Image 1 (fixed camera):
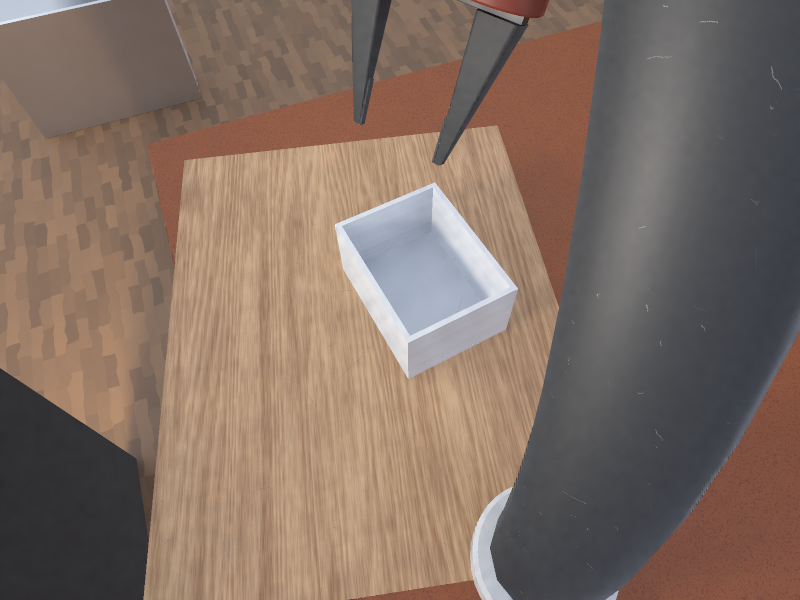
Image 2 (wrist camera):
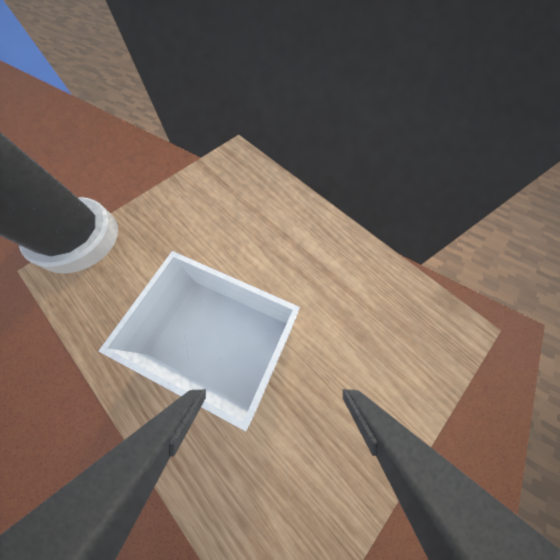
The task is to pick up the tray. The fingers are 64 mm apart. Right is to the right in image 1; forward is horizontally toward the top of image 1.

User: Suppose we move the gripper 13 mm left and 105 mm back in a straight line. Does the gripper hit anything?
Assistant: No.
